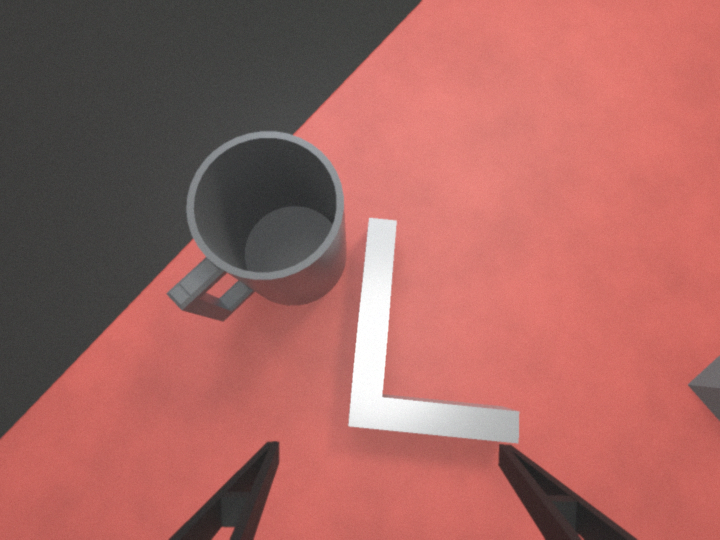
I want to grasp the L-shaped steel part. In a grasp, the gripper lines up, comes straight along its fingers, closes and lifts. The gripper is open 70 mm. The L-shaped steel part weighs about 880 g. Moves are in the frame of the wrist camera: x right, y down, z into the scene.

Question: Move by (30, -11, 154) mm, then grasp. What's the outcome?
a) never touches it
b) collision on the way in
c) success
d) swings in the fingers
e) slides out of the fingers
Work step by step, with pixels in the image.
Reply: Open fingertips: (366, 339) and (468, 340)
Their height above the table: 5 mm
Way in: a finger hits the L-shaped steel part at (367, 352).
Answer: b

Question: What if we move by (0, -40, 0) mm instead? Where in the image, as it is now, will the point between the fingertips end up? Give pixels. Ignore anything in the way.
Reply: (389, 328)

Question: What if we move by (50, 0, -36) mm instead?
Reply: (617, 521)

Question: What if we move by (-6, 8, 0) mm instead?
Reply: (370, 478)
